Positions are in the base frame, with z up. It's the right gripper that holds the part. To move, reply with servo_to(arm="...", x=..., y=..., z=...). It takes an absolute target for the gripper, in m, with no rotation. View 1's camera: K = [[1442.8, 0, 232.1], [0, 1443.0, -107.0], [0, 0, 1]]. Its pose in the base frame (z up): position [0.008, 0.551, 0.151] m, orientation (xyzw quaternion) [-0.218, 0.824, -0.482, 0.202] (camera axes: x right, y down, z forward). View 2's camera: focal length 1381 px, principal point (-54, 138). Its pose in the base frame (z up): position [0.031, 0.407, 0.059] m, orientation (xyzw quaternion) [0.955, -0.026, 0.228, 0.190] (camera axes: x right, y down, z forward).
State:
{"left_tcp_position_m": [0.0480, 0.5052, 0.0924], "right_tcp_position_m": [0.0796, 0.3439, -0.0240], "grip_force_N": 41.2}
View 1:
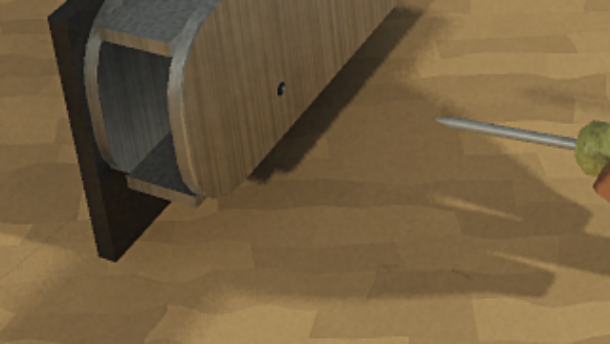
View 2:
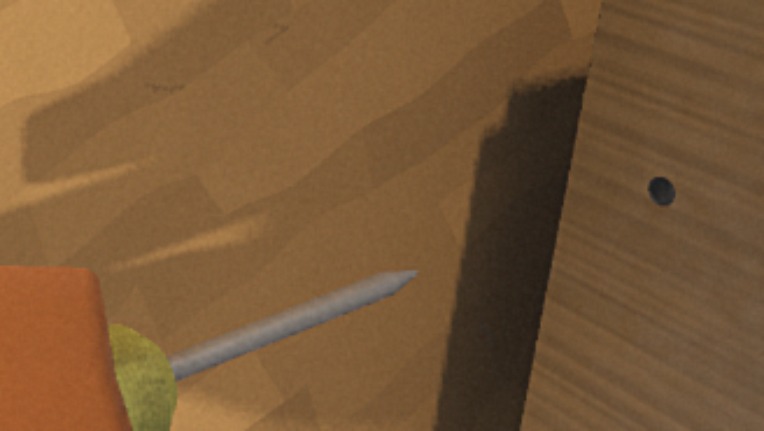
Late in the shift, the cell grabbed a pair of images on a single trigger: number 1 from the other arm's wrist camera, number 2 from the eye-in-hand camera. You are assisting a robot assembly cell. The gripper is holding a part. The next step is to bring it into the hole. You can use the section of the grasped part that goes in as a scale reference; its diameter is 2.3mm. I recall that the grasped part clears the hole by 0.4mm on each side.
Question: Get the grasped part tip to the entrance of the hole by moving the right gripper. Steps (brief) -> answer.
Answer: Now at [0.0796, 0.3439, -0.0240]
Move by [0.0353, 0.0011, -0.0023]
x: 0.0796 + 0.0353 = 0.1149
y: 0.3439 + 0.0011 = 0.3450
z: -0.0240 - 0.0023 = -0.0263
So: servo_to(arm="right", x=0.1149, y=0.3450, z=-0.0263)
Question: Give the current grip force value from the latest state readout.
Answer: 41.2 N
